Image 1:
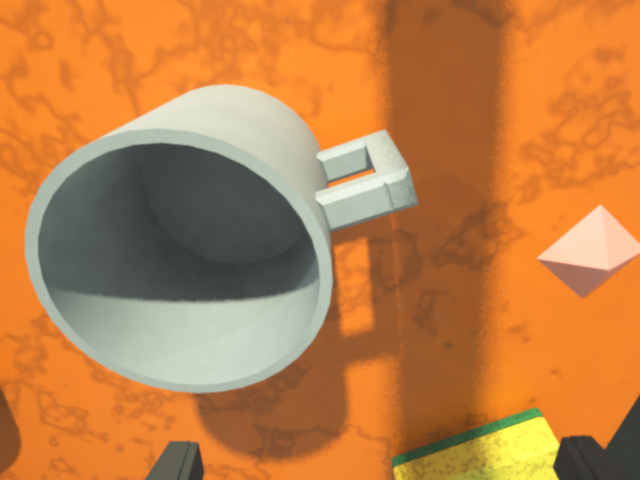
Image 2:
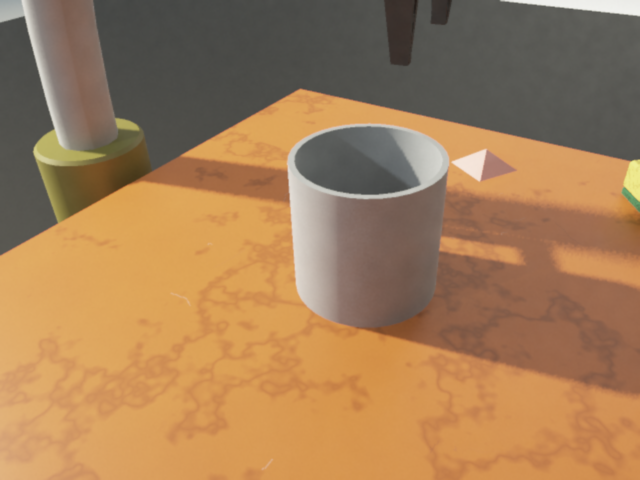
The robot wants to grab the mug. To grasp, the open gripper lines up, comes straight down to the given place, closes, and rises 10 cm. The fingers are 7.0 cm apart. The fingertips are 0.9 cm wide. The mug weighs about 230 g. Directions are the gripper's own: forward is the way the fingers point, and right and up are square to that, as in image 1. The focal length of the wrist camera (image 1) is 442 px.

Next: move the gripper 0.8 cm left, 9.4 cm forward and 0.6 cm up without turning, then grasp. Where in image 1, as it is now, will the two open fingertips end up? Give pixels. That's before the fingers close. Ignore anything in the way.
[239, 231] and [421, 227]

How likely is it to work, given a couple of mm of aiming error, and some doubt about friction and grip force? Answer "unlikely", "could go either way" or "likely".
likely

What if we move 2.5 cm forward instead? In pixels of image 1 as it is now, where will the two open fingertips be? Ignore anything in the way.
[226, 368] and [508, 364]

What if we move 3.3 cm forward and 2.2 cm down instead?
[240, 405] and [484, 402]

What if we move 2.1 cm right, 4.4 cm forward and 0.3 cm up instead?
[312, 310] and [559, 306]

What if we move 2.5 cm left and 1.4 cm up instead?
[55, 405] and [434, 400]
